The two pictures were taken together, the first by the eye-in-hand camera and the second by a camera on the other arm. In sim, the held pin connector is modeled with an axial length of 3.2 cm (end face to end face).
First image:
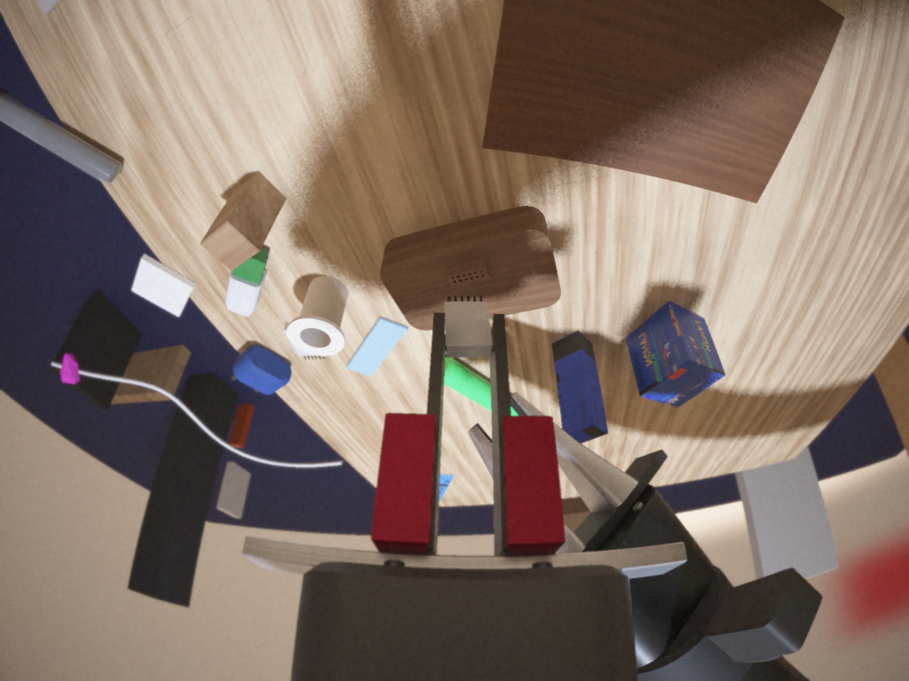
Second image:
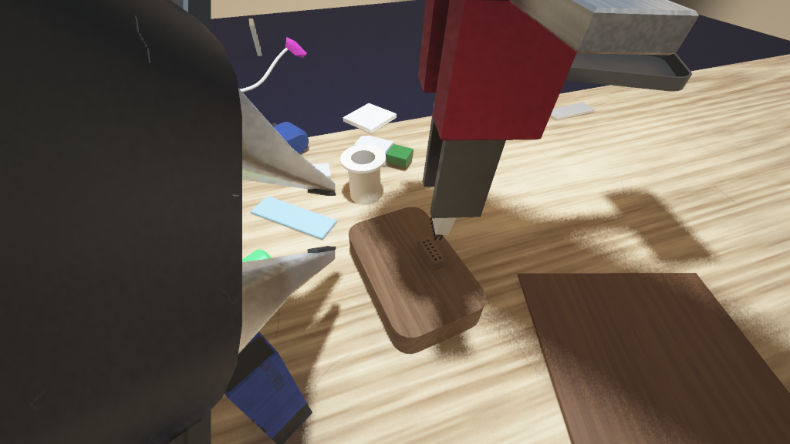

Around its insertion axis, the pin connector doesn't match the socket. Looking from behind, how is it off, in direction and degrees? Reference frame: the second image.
Clockwise by 19.0°
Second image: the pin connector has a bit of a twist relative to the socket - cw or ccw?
cw
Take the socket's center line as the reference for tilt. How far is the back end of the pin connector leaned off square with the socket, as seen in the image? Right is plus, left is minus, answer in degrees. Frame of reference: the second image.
11.4°
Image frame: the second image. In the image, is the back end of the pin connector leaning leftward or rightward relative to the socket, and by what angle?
Rightward, 11.4°
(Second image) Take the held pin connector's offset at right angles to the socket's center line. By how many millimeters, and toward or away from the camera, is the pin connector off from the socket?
1.4 mm away from the camera.
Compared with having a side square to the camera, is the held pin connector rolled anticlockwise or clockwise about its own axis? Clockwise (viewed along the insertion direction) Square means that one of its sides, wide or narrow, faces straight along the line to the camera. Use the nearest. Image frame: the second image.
anticlockwise
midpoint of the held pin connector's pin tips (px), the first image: [464, 299]
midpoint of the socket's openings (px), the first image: [467, 276]
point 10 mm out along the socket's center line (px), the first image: [467, 293]
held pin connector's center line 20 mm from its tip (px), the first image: [467, 330]
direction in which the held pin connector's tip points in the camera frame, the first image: [-0.03, -0.65, 0.76]
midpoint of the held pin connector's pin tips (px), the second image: [435, 229]
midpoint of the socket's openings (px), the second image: [431, 249]
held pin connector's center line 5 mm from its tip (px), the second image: [438, 223]
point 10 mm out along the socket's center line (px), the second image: [433, 236]
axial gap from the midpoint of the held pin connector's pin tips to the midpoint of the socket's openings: 13.8 mm
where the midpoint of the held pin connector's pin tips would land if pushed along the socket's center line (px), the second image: [432, 247]
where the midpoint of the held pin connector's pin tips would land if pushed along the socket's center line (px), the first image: [465, 275]
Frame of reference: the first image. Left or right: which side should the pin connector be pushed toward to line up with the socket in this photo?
right
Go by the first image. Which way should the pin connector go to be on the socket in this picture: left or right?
right
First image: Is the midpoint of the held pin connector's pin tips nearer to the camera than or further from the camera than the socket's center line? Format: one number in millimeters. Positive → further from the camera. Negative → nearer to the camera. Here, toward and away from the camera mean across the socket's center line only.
-0.8
